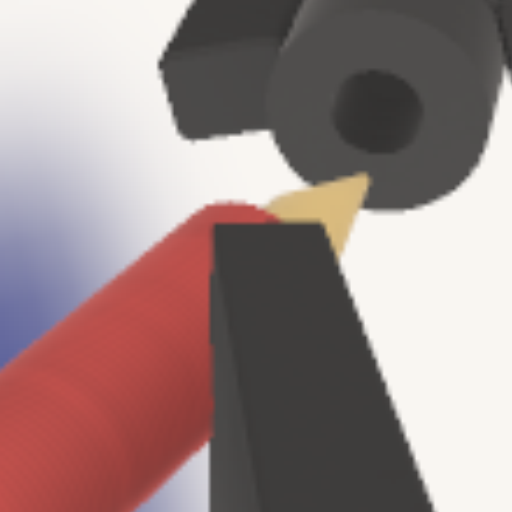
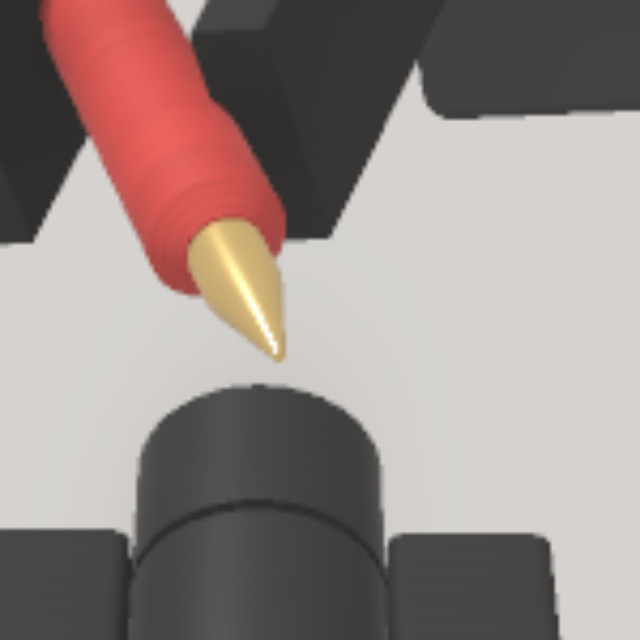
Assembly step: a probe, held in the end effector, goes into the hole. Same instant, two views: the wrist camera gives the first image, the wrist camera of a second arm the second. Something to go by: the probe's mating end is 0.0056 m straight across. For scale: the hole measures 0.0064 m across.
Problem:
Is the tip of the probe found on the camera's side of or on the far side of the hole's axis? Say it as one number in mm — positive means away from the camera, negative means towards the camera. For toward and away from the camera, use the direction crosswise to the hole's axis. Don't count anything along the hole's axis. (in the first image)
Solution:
-1.4
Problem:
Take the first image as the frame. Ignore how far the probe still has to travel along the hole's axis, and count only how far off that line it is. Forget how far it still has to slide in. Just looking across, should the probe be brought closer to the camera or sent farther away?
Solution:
farther away
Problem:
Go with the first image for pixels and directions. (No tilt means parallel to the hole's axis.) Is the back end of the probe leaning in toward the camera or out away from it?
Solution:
away
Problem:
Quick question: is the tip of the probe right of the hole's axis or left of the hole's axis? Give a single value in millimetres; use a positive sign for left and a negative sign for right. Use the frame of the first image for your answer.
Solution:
-0.6
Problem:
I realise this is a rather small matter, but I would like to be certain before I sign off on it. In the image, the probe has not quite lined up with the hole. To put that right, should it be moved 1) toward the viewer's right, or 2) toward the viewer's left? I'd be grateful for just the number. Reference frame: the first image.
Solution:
2
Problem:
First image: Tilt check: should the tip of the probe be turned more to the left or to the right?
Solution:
left
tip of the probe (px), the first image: (363, 180)
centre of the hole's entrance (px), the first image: (376, 112)
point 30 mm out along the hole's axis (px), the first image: (299, 333)
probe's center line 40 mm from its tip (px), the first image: (12, 488)
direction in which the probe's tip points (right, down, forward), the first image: [0.59, -0.35, 0.72]
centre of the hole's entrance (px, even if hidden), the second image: (259, 475)
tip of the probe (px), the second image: (279, 357)
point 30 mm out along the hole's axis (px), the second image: (263, 186)
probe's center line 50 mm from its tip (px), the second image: (97, 6)
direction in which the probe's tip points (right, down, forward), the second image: [0.30, 0.58, -0.76]
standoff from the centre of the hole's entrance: 12.4 mm
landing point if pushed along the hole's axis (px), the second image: (279, 486)
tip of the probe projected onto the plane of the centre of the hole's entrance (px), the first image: (391, 98)
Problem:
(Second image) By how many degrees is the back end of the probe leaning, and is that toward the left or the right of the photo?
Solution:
17°, toward the left.
